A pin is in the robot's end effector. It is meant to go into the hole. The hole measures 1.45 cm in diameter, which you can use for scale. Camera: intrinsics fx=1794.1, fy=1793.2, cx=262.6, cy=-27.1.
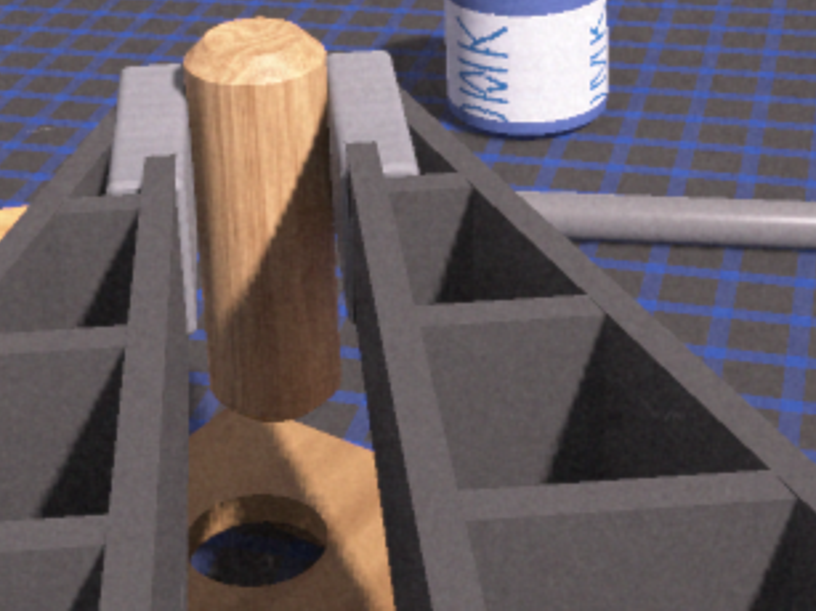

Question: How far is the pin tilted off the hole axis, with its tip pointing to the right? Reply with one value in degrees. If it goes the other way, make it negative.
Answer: -1

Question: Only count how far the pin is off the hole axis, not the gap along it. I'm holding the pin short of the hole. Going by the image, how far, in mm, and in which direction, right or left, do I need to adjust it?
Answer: 3.2 mm, left

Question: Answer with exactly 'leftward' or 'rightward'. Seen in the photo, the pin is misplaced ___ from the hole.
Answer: rightward

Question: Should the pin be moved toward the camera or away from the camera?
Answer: toward the camera

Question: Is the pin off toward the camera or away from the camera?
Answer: away from the camera

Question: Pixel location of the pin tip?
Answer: (276, 395)

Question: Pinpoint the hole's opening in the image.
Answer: (256, 538)

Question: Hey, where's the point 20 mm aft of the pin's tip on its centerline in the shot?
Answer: (265, 217)

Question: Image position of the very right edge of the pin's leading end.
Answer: (322, 392)

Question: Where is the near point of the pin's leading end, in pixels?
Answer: (279, 422)

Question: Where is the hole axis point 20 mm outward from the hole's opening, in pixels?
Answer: (241, 366)

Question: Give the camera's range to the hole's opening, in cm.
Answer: 18.8 cm

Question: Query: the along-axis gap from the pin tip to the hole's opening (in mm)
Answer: 13.5 mm

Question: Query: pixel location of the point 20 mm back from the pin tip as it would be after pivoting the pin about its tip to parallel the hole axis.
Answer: (262, 217)

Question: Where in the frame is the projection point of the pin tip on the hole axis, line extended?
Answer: (246, 423)

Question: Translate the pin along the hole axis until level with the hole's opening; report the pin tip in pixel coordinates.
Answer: (285, 508)
